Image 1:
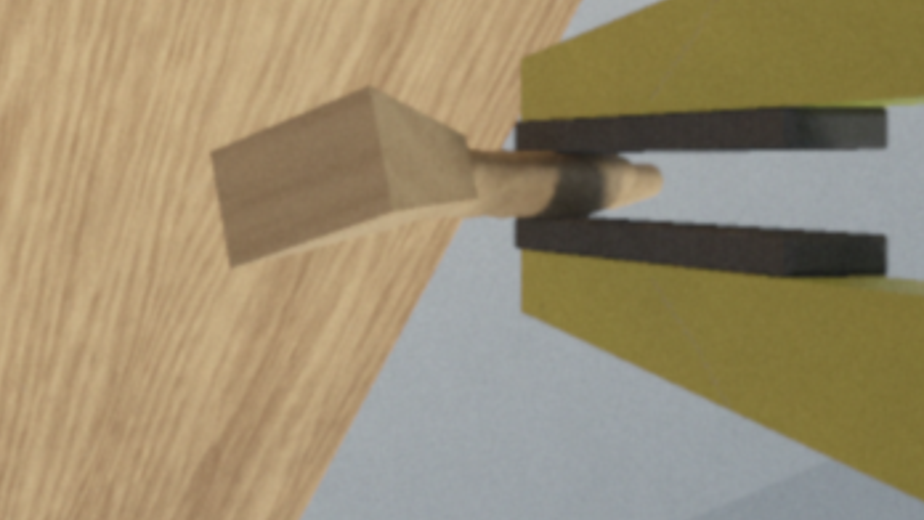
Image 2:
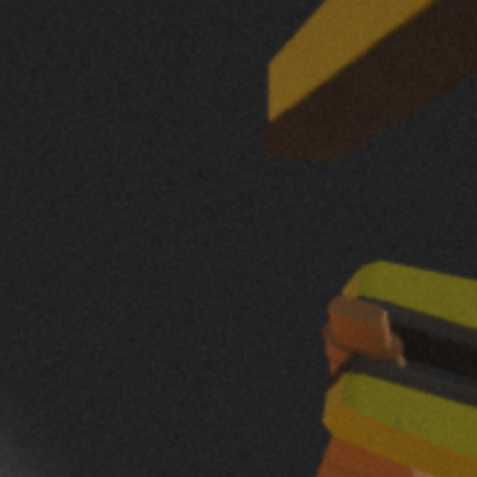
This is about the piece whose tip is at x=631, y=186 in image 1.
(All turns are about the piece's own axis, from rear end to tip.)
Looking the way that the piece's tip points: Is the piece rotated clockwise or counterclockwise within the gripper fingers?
counterclockwise
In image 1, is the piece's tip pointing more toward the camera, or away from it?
away
